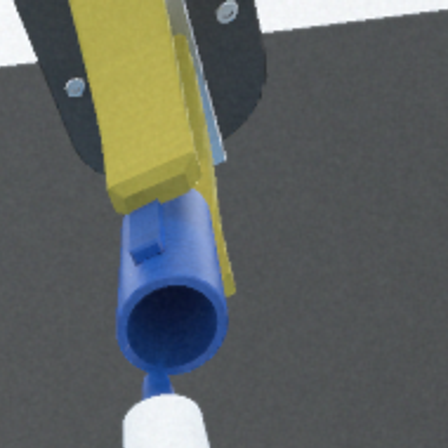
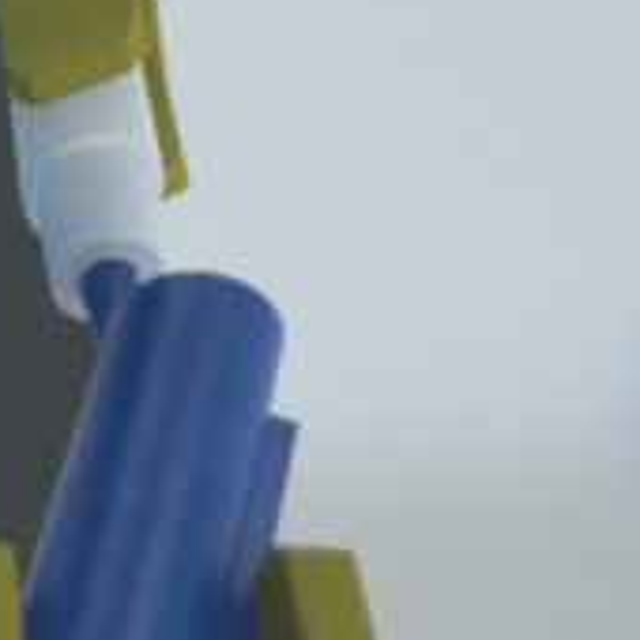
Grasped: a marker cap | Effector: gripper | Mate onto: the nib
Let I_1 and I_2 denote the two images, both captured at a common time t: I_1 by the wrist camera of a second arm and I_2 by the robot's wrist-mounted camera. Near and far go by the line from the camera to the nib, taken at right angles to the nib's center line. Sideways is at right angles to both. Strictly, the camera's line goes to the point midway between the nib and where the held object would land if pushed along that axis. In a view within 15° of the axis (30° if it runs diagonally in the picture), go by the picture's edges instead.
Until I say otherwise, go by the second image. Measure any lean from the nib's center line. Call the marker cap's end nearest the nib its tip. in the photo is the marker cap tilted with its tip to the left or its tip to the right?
right
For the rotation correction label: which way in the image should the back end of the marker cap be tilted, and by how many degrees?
Right, 17.4°
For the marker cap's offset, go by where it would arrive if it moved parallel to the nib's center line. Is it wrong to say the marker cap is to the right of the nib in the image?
No
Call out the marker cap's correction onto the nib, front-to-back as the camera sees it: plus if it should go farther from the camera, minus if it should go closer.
+2.0 mm
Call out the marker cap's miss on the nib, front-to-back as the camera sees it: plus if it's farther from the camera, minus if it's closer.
-2.0 mm
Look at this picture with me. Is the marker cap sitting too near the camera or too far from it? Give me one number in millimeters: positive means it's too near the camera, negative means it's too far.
+2.0 mm
